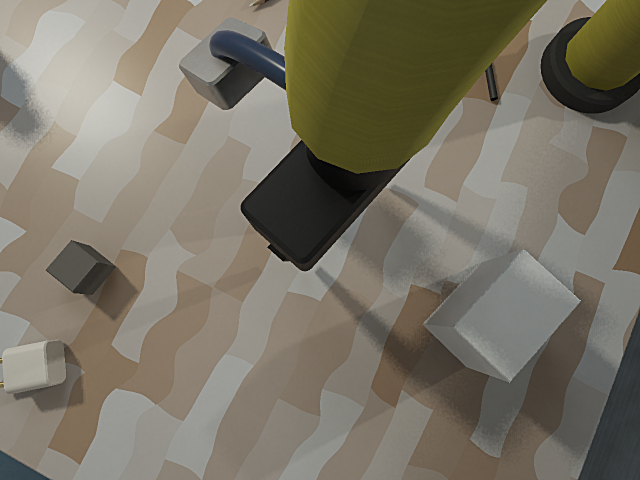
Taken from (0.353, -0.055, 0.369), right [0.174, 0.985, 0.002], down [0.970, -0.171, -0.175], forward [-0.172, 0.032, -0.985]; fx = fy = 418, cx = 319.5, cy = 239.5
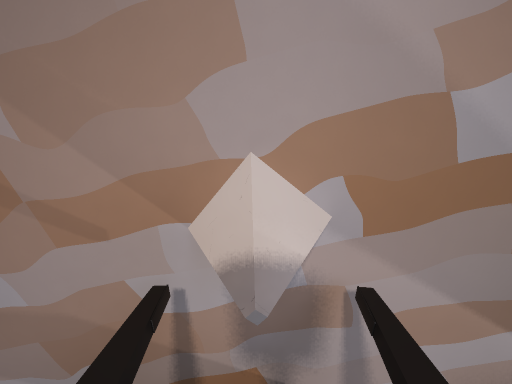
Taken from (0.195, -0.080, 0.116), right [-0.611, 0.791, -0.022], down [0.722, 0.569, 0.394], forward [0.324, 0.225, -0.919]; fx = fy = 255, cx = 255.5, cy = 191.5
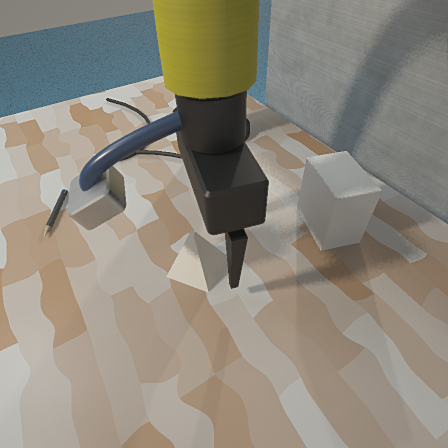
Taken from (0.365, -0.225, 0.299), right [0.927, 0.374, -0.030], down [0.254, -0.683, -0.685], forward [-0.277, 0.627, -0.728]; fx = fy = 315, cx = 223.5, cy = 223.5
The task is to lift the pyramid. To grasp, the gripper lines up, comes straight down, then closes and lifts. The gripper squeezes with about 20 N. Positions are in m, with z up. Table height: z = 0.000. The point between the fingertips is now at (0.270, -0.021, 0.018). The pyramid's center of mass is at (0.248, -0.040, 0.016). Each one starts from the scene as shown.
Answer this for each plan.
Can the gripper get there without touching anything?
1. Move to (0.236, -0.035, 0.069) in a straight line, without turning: Yes
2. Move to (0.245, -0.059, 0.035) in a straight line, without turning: Yes
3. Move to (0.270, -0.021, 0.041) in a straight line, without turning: Yes
